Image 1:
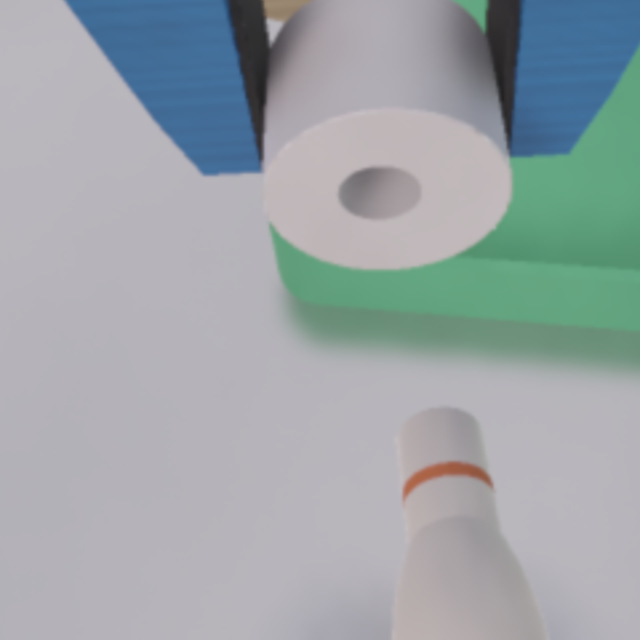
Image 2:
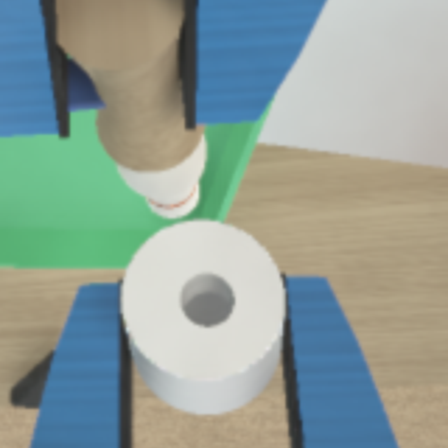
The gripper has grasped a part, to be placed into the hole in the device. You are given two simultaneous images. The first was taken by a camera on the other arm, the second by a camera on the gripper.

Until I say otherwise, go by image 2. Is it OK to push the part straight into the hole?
Not yet. Swing the part's back end 3 degrees to the right and 8 degrees further from the camera, pivoting on its tip. Move the part 3.8 mm to the right and 8.6 mm nearer to the camera. Then push it straight in.
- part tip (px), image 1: (439, 433)
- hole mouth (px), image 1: (379, 193)
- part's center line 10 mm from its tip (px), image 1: (454, 537)
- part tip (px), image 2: (172, 191)
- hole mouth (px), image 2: (207, 299)
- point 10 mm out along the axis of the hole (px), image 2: (205, 275)
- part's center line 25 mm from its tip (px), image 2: (155, 135)
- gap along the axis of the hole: 21.4 mm
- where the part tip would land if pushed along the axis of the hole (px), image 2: (178, 248)
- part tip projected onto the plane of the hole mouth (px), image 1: (422, 242)
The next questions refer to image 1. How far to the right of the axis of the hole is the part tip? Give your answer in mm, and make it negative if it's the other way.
4.0
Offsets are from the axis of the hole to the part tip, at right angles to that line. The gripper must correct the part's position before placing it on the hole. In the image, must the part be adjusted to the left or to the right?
To the left
